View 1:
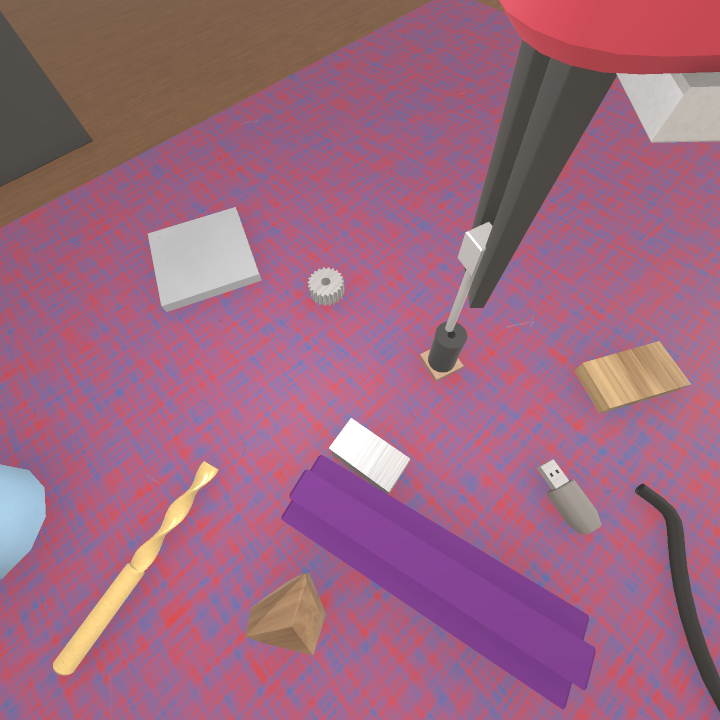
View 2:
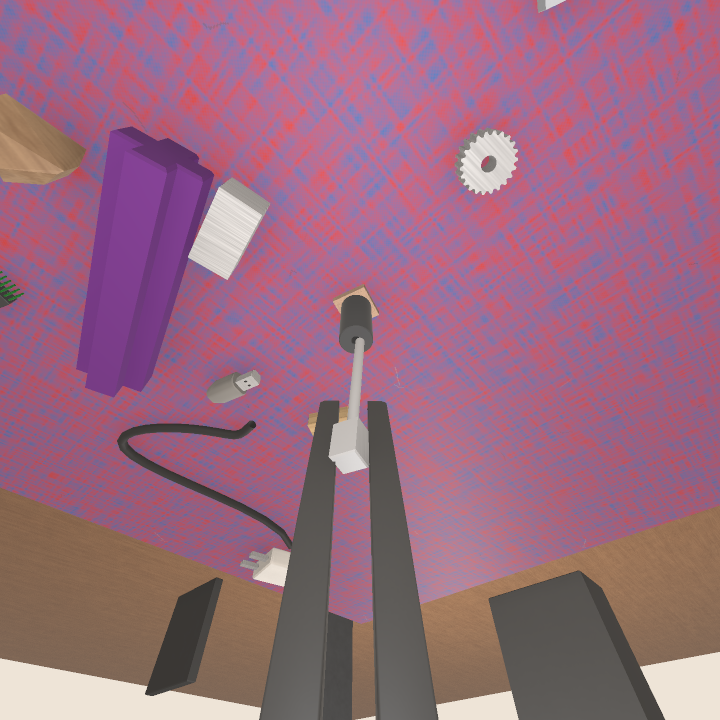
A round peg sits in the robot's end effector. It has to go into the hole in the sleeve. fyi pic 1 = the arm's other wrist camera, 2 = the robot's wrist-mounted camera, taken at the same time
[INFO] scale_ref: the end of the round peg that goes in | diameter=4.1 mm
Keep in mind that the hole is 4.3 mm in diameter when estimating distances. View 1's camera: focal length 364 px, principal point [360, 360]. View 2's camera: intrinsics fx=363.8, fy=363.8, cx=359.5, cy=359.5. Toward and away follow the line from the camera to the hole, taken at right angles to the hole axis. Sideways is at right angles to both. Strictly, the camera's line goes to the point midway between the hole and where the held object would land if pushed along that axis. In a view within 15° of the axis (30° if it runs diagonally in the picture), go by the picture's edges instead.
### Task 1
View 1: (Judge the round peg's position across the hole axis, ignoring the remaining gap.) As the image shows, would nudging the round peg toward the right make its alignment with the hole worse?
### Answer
No
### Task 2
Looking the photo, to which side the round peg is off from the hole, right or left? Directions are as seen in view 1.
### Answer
Left
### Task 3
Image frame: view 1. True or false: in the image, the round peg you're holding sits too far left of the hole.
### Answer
True
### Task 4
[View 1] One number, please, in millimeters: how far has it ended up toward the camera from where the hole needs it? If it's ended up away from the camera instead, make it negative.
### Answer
-1.1 mm
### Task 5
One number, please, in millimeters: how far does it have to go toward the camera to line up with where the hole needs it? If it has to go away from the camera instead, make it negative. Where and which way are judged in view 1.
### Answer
+1.1 mm
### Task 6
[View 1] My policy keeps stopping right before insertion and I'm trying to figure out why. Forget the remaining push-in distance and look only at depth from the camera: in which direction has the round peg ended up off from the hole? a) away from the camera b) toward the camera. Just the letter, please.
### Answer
a
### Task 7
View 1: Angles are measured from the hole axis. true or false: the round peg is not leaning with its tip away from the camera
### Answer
false
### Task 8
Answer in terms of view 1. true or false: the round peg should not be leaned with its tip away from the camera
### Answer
true
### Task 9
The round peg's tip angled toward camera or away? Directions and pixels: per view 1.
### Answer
away
